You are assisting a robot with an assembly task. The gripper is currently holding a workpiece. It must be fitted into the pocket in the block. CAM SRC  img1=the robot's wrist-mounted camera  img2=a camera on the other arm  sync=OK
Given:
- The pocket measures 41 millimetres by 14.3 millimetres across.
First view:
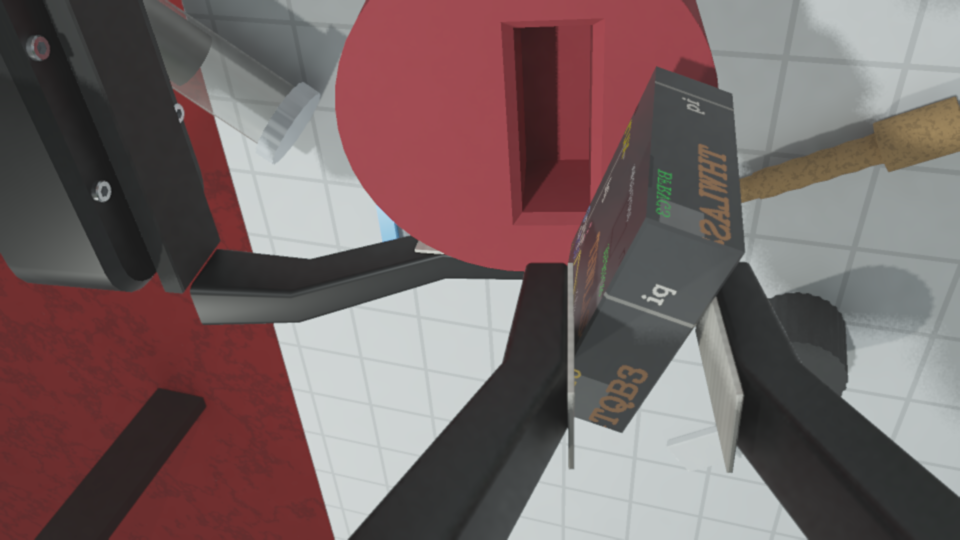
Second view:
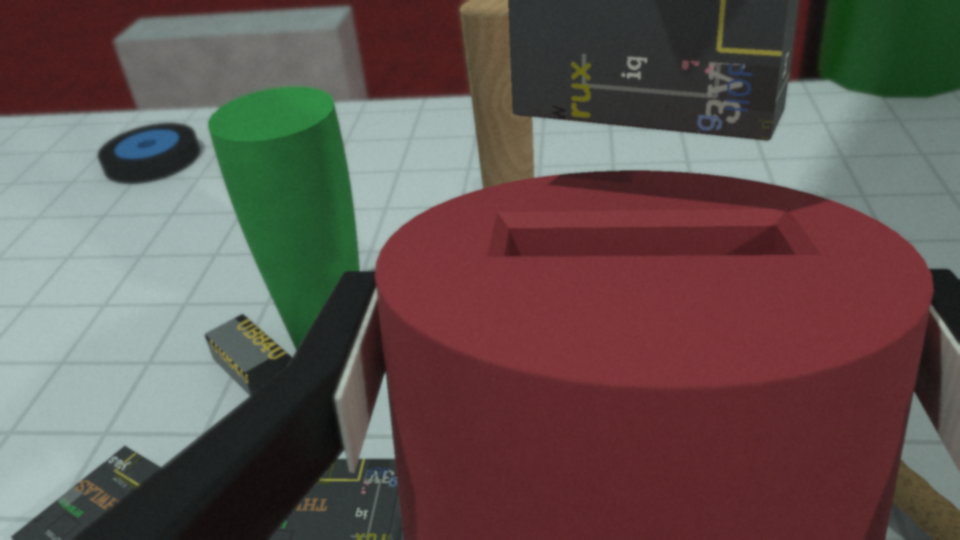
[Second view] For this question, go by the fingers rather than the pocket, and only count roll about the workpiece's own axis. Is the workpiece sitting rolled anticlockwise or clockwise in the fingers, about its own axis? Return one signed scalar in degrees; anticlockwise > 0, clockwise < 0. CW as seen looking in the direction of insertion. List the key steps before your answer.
Across its leading end, its midline runs from (531, 103) to (774, 126)
Square in the fingers, that would run from (521, 117) to (773, 111)
So it's rolled about 20° clockwise
So: -20
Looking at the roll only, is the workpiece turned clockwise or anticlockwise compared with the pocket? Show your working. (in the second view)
Across its leading end, its midline runs from (531, 103) to (774, 126)
Matched to the pocket, that would run from (521, 117) to (773, 111)
So it's rolled about 20° clockwise
So: Clockwise
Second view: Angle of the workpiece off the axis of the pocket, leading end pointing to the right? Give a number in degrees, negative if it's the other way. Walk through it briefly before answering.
Leading end at (645, 114)
10 mm back along its center line: (648, 51)
If it were straight, that would be at (647, 49)
The difference has a component of 0.6 px to the right
At about 6.69 px/mm, that's 0.6 / 6.69 = 0.1 mm
Its tail end leans asin(0.1 / 10) = 1° that way, so its leading end points to the left
So: -1
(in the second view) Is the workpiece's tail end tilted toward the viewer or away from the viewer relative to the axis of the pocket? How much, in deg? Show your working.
Leading end at (645, 114)
10 mm back along its center line: (648, 51)
If it were straight, that would be at (647, 49)
The difference has a component of 1.1 px toward the viewer
At about 1.08 px/mm, that's 1.1 / 1.08 = 1.0 mm
Its tail end leans asin(1.0 / 10) = 6° that way, so its leading end points away from the viewer
So: Toward, 6°
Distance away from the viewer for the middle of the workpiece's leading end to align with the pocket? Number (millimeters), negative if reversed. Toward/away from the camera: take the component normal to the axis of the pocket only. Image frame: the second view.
-16.4
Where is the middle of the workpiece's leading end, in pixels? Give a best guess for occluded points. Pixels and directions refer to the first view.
(645, 173)
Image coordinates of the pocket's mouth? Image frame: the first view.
(554, 131)
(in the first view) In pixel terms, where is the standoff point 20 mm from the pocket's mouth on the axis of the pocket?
(552, 190)
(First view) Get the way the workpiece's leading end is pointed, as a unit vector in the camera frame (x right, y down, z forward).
[0.19, -0.64, 0.75]
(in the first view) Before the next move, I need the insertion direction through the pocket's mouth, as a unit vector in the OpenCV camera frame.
[0.09, -0.64, 0.76]
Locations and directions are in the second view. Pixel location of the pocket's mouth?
(645, 231)
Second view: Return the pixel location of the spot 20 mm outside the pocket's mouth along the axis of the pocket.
(649, 95)
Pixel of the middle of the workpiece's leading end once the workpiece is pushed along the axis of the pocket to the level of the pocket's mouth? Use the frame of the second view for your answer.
(642, 195)
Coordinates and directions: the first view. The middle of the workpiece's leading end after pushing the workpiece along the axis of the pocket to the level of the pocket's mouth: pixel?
(640, 134)
